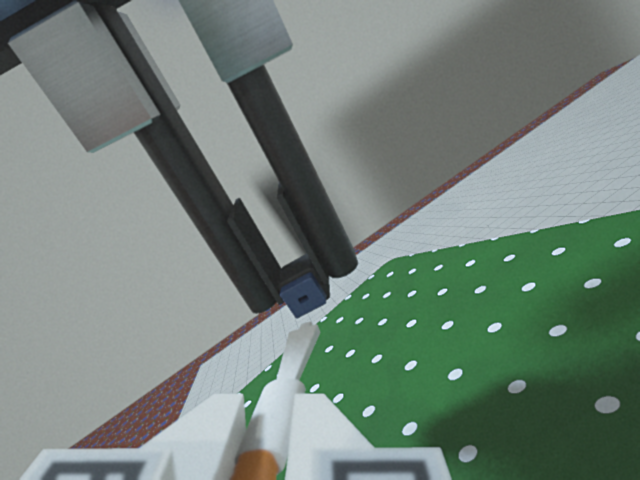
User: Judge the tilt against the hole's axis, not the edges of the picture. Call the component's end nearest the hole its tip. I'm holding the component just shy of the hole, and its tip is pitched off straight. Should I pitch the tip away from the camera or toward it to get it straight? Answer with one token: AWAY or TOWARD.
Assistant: TOWARD

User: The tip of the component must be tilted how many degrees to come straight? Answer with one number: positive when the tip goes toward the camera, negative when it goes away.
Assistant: +2°

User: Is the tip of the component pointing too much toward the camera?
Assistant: No

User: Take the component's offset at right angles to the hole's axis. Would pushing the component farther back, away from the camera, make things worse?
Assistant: No

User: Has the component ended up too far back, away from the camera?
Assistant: No

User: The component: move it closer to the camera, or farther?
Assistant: Farther

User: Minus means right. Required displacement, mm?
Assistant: 1.7 mm

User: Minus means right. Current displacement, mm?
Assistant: -1.7 mm

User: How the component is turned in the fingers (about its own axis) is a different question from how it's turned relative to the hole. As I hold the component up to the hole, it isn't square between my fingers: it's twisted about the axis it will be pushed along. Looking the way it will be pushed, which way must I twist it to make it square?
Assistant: Clockwise

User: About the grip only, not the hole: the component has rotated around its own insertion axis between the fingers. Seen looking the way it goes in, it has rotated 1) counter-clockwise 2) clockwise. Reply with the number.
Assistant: 1

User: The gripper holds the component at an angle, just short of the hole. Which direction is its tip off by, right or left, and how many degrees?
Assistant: Right, 8 degrees
